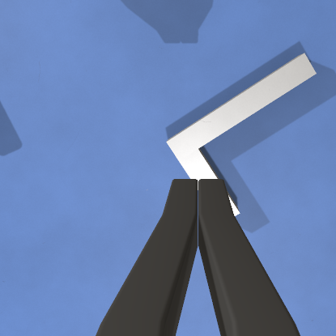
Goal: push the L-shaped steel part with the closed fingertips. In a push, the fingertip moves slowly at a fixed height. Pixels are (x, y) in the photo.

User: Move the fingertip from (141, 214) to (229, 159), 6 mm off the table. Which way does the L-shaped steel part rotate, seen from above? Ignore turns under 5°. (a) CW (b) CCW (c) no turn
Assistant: b
